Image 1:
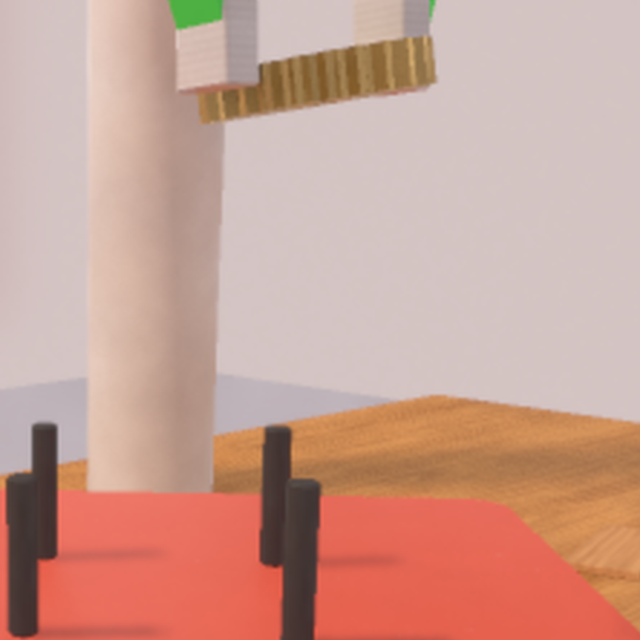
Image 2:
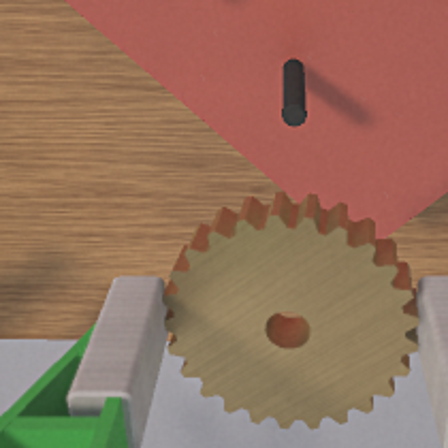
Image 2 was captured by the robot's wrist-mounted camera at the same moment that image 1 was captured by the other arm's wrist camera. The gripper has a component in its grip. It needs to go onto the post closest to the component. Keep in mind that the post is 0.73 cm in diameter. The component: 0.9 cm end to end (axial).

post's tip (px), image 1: [303, 480]
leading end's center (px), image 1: [315, 104]
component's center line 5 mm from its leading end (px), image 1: [312, 79]
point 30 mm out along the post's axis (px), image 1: [309, 343]
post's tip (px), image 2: [294, 116]
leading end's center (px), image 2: [292, 300]
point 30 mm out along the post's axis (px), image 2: [295, 169]
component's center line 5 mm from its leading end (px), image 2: [290, 316]
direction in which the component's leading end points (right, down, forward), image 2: [0.10, -0.38, 0.92]
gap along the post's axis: 79 mm
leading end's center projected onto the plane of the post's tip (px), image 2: [290, 116]
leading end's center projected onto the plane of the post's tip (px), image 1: [300, 481]
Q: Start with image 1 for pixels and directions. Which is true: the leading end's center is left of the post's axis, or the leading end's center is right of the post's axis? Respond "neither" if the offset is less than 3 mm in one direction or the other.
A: neither
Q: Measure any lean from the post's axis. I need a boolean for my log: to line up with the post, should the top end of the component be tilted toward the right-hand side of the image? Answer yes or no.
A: yes
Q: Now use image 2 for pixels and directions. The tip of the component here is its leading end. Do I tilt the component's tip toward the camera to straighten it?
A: Yes.
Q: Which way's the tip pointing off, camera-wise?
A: Away from the camera.
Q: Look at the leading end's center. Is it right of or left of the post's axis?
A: left
